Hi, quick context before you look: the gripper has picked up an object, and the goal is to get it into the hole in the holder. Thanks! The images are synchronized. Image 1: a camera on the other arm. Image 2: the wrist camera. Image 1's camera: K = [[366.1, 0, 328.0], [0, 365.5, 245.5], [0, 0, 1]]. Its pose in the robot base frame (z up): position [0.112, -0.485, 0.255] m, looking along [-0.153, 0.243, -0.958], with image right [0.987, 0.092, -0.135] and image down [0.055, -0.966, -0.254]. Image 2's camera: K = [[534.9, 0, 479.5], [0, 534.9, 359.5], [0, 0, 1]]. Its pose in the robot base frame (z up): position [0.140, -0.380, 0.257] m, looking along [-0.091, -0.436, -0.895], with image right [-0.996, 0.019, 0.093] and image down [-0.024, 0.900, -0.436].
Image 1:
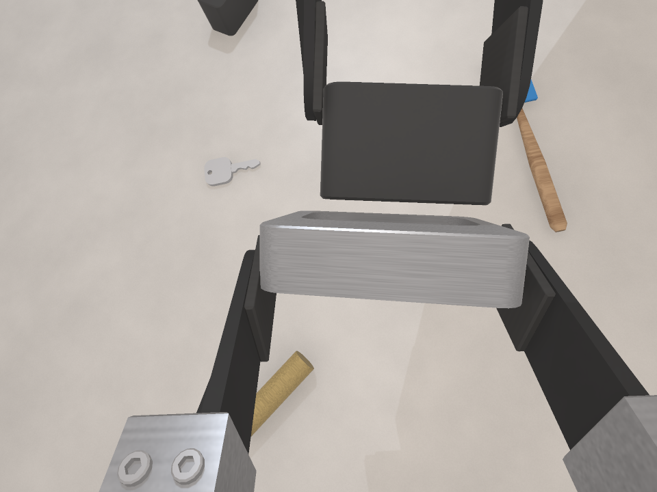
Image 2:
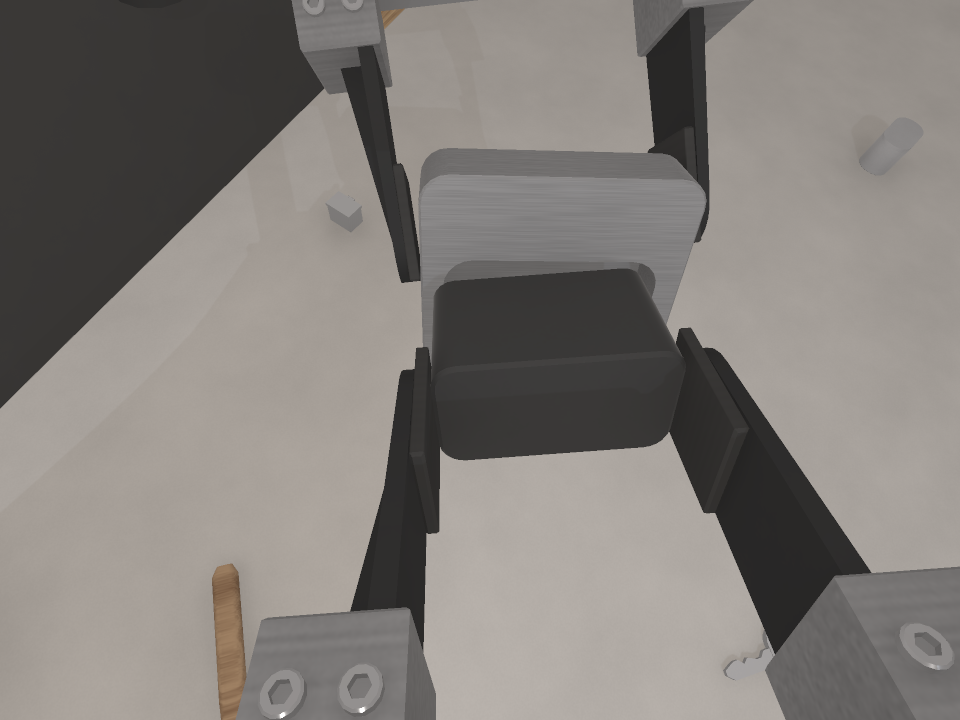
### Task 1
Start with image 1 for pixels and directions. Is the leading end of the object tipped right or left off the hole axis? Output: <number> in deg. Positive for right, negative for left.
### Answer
-0.4
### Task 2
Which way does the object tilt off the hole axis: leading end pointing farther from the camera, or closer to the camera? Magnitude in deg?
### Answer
farther, 0.2°
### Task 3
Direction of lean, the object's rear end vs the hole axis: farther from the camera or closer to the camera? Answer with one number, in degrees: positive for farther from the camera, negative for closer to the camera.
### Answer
-0.2
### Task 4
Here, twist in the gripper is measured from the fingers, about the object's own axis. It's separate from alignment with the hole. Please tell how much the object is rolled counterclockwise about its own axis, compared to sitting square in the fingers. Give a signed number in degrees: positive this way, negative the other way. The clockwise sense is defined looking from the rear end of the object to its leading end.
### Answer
0.0
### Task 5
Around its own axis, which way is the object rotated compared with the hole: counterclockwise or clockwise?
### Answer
counterclockwise
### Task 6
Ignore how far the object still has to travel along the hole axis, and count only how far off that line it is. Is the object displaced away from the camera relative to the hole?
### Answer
No
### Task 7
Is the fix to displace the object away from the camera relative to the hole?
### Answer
Yes
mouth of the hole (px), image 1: (387,217)
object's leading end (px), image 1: (399,200)
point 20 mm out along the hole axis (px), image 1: (390,152)
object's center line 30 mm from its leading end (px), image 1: (406,96)
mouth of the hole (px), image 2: (546,314)
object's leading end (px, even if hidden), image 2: (537,320)
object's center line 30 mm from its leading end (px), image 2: (556,411)
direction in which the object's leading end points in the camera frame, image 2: [-0.05, -0.65, 0.76]
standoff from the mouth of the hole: 6 mm
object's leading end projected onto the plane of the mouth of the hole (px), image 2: (533,307)
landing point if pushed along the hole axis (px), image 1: (398,219)
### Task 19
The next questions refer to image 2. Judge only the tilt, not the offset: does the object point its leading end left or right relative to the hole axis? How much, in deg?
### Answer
right, 0.3°
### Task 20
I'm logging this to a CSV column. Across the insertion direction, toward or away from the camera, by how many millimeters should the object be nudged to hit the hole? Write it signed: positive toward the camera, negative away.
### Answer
-3
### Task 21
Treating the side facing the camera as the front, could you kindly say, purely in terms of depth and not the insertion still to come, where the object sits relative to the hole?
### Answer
In front of it
